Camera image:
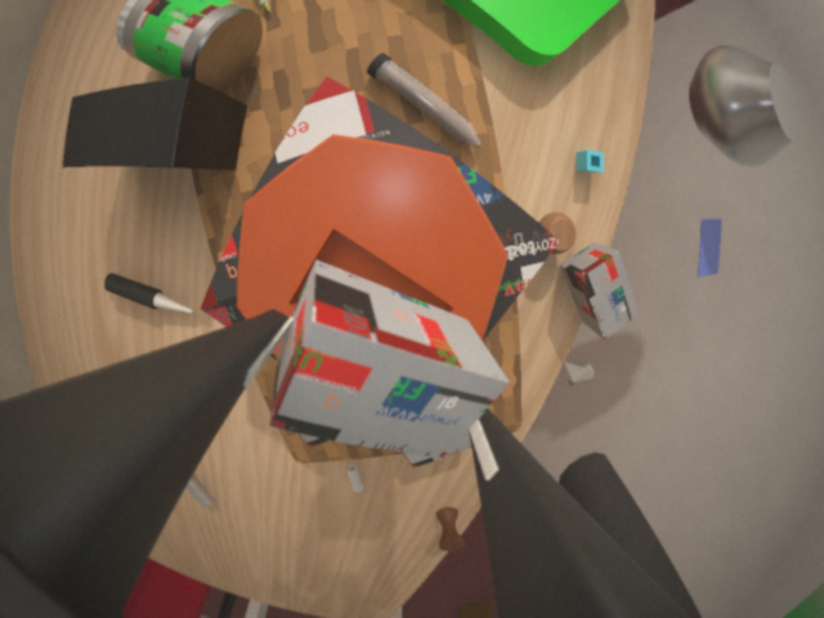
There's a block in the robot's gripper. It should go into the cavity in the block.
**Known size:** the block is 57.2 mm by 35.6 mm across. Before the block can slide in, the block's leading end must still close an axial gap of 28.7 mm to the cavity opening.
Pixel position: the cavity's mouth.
(369, 305)

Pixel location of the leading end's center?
(374, 335)

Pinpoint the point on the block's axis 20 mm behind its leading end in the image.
(384, 373)

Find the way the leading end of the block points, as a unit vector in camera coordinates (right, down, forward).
[-0.21, -0.48, 0.85]

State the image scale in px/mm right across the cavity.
2.4

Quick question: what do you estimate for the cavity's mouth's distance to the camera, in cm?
14.2 cm

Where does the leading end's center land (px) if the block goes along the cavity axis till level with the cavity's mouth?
(379, 306)

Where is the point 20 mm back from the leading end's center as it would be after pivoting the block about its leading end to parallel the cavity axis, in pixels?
(370, 364)

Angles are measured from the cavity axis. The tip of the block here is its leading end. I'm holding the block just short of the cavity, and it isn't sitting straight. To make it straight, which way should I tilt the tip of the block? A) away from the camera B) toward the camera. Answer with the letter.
A

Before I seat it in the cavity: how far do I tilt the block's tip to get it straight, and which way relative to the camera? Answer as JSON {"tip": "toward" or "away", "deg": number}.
{"tip": "away", "deg": 8}

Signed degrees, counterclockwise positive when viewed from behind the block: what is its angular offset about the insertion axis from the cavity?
+7

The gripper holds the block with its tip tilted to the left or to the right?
The tip is tilted to the left.

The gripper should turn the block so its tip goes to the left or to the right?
So the tip goes to the right.
